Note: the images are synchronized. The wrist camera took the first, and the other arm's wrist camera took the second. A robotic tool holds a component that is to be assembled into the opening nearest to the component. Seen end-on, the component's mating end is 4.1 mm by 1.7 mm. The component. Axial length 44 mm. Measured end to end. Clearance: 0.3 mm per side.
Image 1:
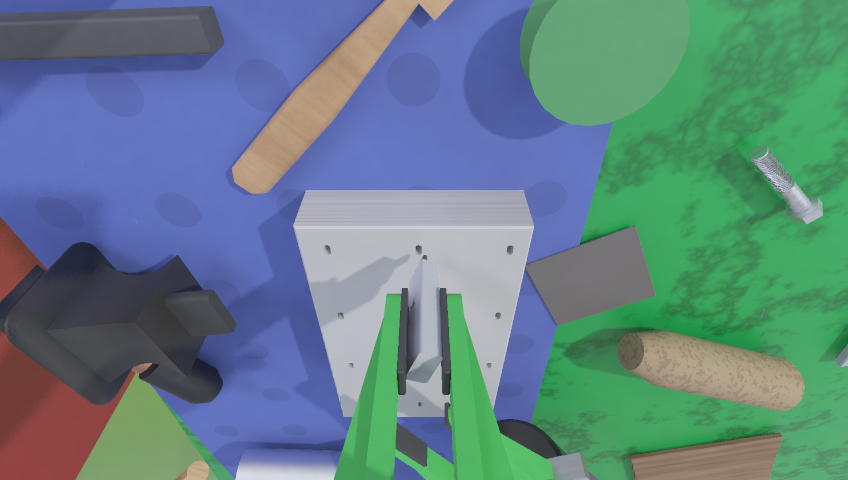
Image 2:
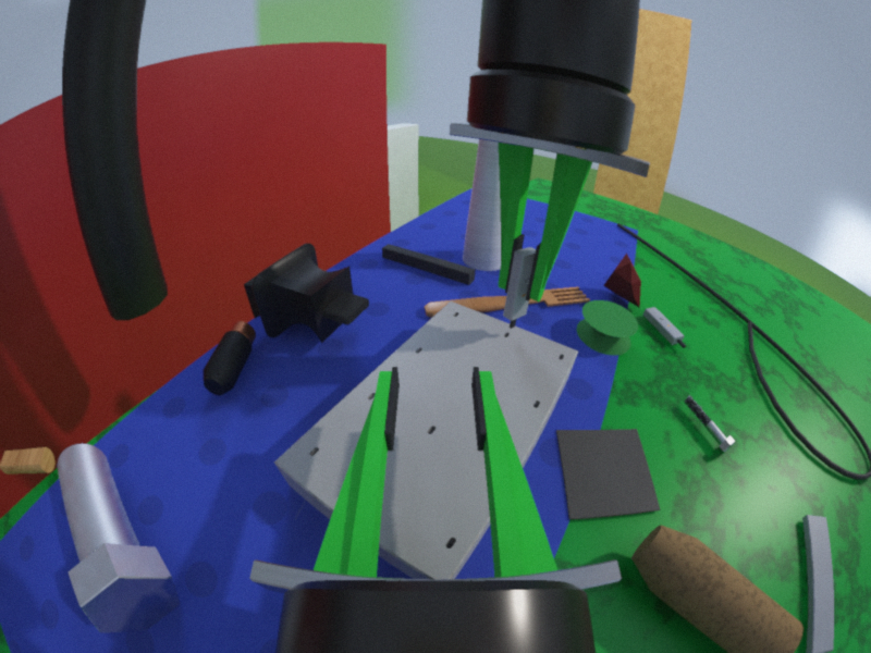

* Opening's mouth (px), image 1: [418, 250]
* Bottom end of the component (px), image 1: [423, 259]
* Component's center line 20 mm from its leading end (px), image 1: [423, 301]
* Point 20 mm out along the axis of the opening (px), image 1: [417, 292]
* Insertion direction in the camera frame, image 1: [0.00, -0.66, 0.75]
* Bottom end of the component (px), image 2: [512, 326]
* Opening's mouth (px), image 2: [506, 334]
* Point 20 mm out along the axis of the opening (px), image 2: [512, 304]
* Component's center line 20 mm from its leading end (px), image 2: [518, 294]
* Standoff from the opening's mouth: 6 mm
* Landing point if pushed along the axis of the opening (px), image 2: [510, 334]
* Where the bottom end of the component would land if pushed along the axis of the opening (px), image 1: [423, 247]

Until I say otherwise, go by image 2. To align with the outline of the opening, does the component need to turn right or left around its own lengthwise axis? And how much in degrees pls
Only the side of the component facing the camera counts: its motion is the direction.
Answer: 21° right

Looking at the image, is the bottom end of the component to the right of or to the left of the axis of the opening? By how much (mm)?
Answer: 2 mm right

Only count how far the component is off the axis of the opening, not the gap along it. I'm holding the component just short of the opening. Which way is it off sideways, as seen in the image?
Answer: Right.

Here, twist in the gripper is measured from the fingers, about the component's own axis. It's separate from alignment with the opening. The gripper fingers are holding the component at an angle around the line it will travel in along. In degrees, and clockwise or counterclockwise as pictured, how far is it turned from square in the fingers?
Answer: 21 degrees, clockwise

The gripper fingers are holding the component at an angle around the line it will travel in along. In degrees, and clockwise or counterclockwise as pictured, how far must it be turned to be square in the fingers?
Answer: 21 degrees, counterclockwise

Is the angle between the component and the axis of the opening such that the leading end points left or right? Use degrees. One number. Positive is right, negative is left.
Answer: -1

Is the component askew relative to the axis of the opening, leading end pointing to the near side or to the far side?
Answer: Near side

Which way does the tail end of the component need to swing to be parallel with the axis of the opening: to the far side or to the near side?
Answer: Near side

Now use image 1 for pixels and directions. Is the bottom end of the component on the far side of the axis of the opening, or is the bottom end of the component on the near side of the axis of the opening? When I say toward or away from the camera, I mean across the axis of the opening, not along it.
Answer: Near side
